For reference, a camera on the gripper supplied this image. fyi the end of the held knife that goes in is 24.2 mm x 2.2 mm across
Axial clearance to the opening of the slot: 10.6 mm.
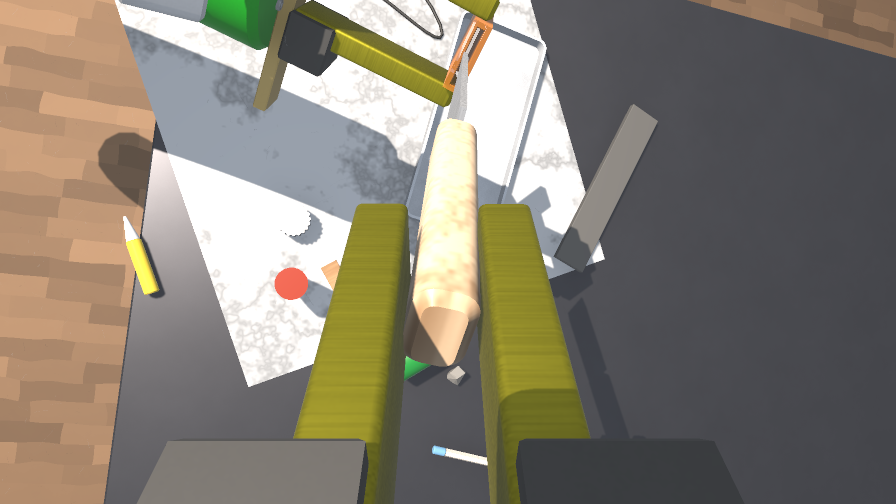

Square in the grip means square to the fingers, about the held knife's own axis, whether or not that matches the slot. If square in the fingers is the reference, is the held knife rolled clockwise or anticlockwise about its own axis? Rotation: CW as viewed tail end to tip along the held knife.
clockwise
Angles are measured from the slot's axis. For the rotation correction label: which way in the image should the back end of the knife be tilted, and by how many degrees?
Left, 3°
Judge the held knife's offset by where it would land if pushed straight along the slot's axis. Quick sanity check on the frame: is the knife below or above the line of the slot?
Below
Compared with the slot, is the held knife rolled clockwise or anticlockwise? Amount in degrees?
12 deg anticlockwise
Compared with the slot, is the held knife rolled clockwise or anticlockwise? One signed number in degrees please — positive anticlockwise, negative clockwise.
12
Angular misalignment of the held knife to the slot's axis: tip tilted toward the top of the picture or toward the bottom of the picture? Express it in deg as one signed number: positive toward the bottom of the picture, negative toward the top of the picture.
-1
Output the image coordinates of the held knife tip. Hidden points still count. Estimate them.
(457, 81)
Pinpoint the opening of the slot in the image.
(466, 58)
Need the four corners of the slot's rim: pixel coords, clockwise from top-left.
(477, 27), (484, 31), (456, 87), (450, 84)
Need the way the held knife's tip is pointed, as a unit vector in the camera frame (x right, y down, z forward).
[0.04, -0.57, 0.82]
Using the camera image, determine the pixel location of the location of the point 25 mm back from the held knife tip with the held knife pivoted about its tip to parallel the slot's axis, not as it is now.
(452, 100)
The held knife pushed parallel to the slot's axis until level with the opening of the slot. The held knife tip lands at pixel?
(459, 74)
